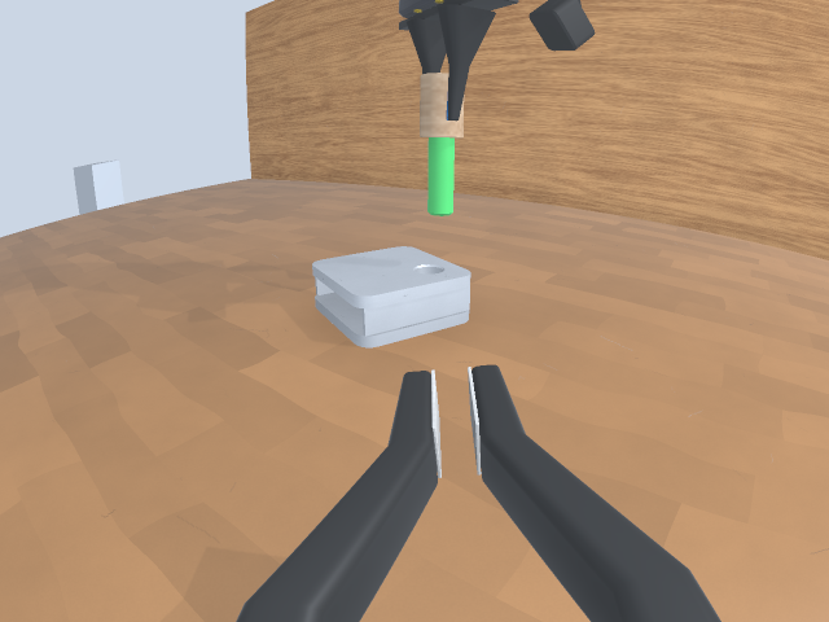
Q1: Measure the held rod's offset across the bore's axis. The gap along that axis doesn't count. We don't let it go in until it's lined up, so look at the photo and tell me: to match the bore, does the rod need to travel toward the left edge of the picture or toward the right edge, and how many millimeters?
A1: Toward the left edge, 7 mm
